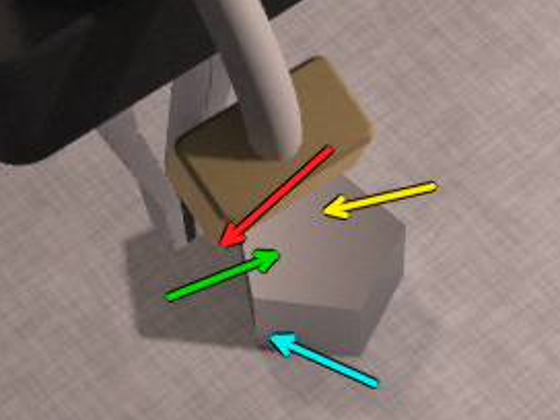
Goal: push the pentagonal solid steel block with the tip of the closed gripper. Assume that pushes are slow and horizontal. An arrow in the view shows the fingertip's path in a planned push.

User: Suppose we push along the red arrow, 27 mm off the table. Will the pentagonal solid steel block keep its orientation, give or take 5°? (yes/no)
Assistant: no
